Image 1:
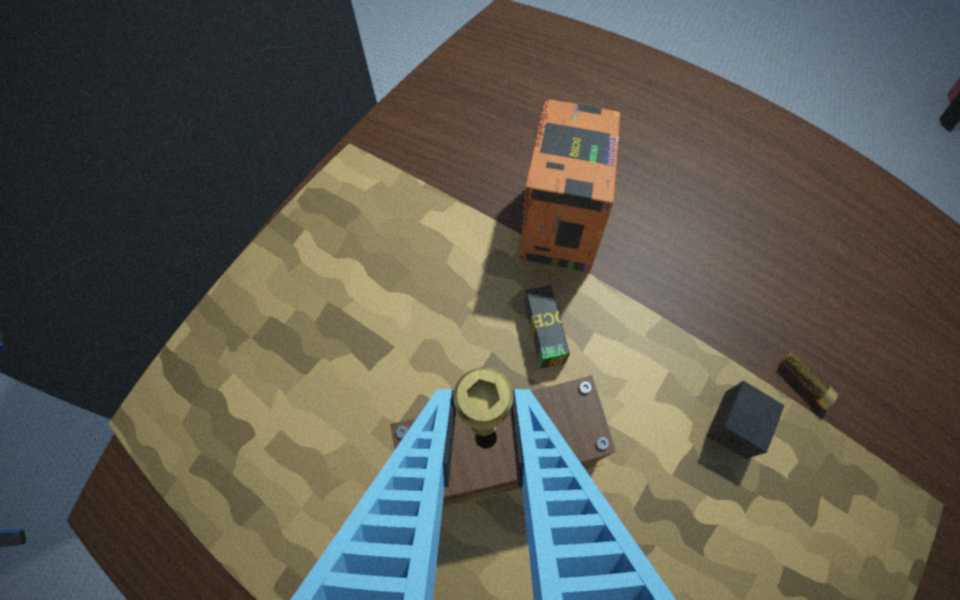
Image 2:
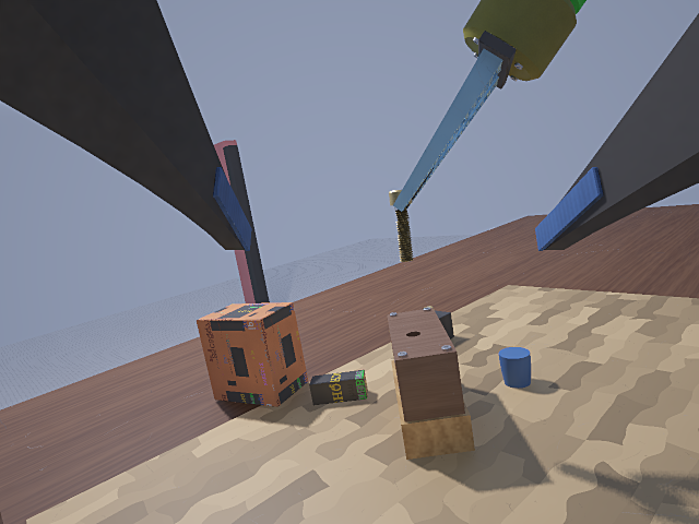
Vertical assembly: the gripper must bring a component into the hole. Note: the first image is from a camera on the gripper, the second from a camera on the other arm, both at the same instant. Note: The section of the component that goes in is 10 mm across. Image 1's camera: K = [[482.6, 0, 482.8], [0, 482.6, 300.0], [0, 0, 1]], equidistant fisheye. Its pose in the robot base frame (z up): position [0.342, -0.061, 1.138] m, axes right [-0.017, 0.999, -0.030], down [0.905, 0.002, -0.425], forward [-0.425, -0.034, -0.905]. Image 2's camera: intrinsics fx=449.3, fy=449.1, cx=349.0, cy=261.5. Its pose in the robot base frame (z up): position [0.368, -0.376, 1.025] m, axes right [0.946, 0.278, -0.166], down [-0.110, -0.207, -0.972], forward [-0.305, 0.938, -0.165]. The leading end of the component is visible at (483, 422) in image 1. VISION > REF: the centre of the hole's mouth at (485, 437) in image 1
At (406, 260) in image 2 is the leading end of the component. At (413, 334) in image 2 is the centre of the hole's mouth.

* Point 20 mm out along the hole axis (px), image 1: (484, 430)
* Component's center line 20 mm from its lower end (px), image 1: (483, 413)
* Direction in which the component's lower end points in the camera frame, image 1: [0.00, 0.39, 0.92]
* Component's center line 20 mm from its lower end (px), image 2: (404, 232)
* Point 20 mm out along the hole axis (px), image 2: (409, 307)
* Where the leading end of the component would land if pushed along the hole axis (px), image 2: (417, 333)
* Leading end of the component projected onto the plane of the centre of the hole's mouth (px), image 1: (486, 443)
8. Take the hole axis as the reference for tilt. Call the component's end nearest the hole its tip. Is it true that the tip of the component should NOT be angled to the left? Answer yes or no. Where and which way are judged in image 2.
yes
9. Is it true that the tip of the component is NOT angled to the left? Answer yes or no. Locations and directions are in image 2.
no
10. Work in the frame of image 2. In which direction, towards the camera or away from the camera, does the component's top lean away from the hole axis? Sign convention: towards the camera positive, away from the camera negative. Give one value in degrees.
-1
